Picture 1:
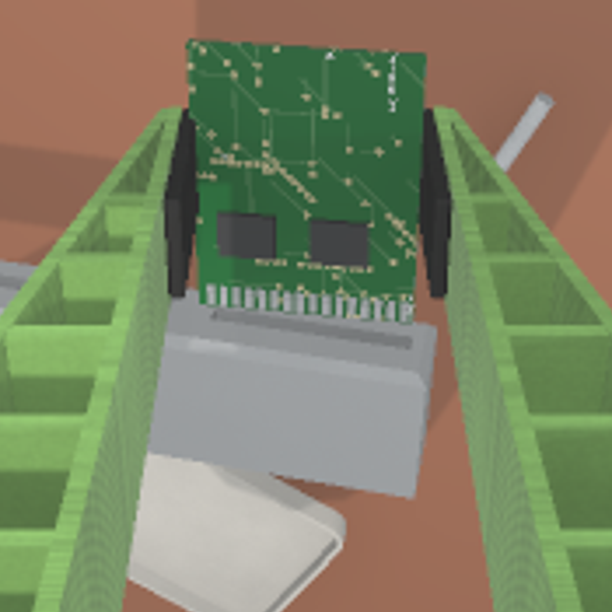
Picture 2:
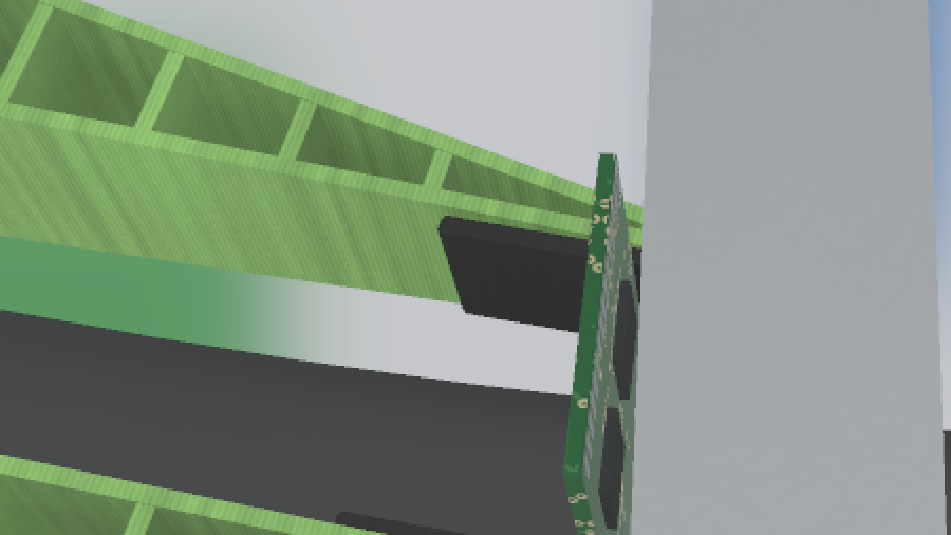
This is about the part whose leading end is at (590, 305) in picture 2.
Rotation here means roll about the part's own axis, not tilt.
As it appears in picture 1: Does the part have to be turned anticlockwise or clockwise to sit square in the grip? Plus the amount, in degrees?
9° anticlockwise

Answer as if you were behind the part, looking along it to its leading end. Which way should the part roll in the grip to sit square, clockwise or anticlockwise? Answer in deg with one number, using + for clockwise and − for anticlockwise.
-9

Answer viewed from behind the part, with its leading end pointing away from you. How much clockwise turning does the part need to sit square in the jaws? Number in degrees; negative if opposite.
-9

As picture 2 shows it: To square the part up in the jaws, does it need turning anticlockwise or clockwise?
Clockwise
